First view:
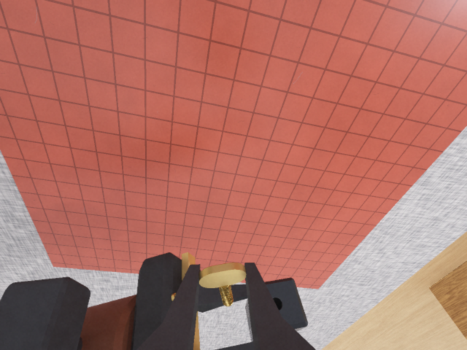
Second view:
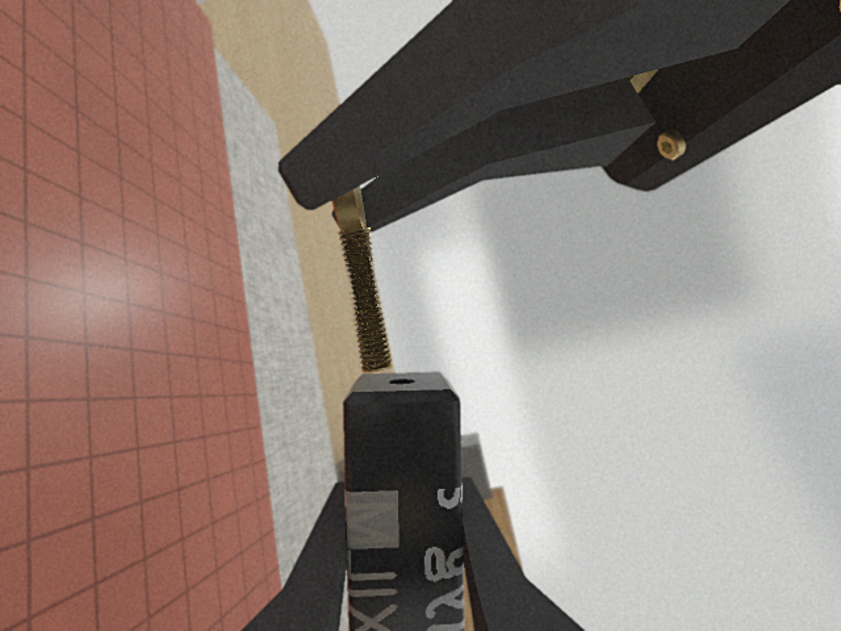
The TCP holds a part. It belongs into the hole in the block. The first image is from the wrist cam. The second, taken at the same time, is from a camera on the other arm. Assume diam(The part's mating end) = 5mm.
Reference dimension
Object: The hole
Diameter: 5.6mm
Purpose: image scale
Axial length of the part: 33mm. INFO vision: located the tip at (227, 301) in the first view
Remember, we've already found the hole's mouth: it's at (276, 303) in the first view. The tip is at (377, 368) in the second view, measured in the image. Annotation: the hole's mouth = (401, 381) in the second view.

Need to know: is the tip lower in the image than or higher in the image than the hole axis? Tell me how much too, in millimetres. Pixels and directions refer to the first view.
0.3 mm lower
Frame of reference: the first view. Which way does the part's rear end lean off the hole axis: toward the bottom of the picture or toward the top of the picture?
Up
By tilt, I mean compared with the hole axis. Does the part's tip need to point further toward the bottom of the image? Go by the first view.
No
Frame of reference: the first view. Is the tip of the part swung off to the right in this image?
Yes.
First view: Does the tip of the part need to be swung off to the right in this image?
No.
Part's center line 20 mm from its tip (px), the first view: (224, 282)
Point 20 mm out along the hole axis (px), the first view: (284, 293)
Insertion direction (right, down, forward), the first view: [-0.01, 0.65, 0.76]
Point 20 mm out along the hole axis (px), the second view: (399, 286)
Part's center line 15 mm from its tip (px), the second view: (360, 269)
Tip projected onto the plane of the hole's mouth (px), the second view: (378, 411)
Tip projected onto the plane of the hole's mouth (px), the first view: (228, 304)
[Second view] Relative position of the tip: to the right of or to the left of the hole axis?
Left
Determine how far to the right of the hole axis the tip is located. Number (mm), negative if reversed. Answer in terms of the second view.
-4.1
